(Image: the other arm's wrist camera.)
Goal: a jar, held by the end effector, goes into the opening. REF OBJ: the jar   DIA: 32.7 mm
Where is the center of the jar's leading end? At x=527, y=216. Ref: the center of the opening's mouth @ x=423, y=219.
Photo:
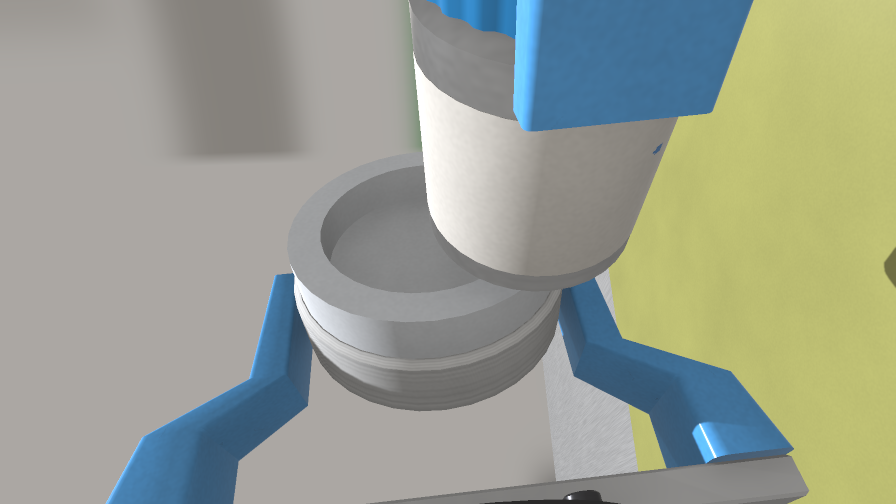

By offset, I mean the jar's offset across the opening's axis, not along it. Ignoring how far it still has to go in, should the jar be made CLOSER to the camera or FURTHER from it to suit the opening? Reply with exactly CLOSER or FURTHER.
FURTHER
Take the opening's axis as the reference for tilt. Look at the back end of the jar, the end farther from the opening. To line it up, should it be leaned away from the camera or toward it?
Away
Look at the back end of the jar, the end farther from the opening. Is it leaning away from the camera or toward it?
Toward it
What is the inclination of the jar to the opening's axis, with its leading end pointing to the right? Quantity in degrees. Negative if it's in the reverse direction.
-2
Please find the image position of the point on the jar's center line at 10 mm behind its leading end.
x=533, y=171
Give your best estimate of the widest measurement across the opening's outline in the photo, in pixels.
208
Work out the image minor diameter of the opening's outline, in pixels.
126
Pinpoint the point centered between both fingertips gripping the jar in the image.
x=550, y=36
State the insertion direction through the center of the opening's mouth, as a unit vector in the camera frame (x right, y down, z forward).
[0.06, 0.75, 0.66]
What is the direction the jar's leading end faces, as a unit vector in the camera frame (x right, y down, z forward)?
[0.03, 0.61, 0.79]
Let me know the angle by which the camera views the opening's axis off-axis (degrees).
53
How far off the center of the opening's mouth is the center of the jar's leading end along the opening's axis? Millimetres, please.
6.6 mm
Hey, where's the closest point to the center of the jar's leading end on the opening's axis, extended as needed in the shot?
x=420, y=190
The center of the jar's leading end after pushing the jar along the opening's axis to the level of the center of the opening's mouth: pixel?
x=525, y=246
